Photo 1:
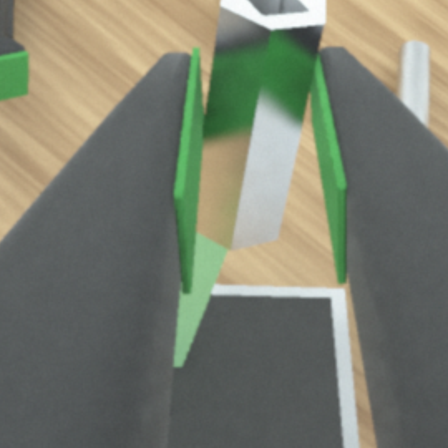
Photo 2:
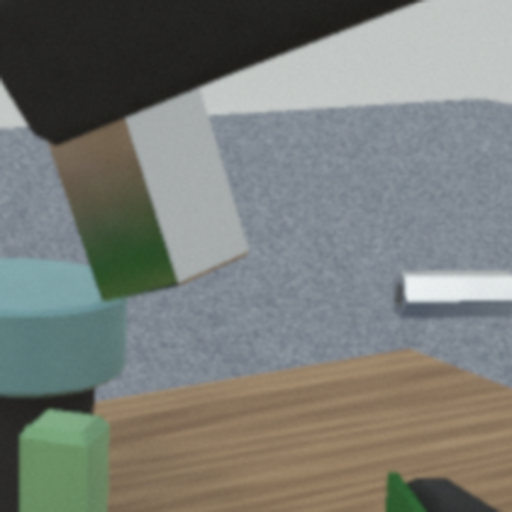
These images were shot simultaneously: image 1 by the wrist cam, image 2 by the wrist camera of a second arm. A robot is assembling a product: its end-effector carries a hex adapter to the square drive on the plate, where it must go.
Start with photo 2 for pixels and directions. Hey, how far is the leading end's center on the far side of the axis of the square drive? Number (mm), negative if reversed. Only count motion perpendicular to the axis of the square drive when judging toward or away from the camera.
-2.8
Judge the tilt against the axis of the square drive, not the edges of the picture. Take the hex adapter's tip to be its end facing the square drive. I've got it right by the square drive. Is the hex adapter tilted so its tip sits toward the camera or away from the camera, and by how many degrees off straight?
Tip toward the camera, 5°
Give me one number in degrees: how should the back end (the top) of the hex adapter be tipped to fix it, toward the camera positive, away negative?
+5°
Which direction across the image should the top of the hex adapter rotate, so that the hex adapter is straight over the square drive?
Right
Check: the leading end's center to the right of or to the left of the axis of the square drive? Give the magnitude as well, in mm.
Right, 8.8 mm
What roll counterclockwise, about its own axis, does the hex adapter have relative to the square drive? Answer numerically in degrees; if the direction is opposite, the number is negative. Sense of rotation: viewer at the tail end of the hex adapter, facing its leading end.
21
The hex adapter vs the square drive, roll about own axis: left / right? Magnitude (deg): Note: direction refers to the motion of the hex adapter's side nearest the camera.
Right, 21°
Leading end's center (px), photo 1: (234, 218)
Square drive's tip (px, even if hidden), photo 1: (218, 207)
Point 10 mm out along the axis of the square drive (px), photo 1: (229, 175)
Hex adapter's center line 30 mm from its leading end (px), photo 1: (268, 34)
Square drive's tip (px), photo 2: (64, 420)
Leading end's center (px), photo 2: (173, 273)
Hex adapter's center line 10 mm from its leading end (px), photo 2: (134, 153)
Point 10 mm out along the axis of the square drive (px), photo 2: (66, 307)
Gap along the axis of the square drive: 13.9 mm
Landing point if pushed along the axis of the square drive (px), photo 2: (167, 434)
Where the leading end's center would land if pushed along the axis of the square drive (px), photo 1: (218, 261)
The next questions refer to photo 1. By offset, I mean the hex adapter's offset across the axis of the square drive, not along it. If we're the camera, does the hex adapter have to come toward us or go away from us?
away from us
